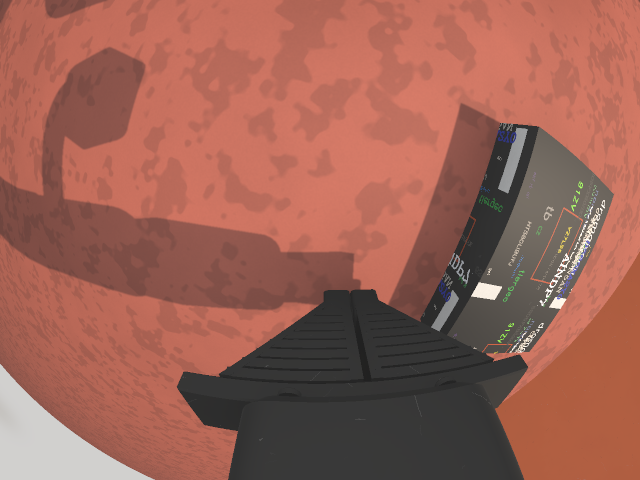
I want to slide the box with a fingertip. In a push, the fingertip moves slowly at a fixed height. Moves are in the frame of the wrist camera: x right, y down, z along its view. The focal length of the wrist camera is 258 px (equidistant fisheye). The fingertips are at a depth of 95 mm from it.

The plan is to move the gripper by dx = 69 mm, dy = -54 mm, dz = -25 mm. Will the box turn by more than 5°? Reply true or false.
true
